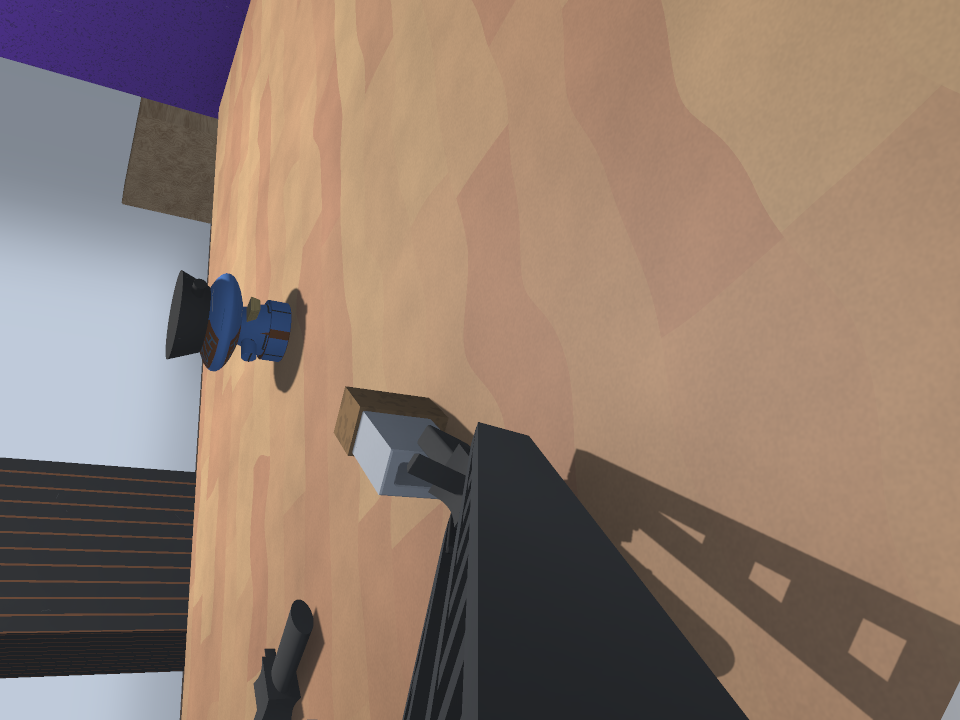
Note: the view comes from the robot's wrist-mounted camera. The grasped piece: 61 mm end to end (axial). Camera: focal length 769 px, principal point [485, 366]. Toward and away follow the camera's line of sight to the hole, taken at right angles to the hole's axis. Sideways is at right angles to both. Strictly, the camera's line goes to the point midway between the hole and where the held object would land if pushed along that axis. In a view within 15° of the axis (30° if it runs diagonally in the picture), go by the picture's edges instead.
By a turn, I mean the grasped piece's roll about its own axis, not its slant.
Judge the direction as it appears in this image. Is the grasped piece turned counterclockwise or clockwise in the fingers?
clockwise
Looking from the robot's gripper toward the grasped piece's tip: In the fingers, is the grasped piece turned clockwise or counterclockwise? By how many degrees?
18° clockwise
